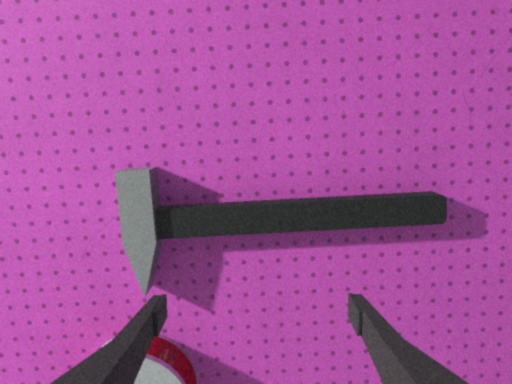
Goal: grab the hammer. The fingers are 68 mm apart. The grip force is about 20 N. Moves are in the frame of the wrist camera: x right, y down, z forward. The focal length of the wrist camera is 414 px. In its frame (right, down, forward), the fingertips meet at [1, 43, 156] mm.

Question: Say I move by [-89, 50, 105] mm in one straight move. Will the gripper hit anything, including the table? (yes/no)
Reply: no

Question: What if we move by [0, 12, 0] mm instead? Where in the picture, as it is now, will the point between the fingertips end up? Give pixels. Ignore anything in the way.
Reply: [257, 335]

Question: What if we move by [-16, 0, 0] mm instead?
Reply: [213, 304]

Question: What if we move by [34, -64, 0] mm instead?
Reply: [347, 136]

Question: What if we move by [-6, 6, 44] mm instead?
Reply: [244, 292]
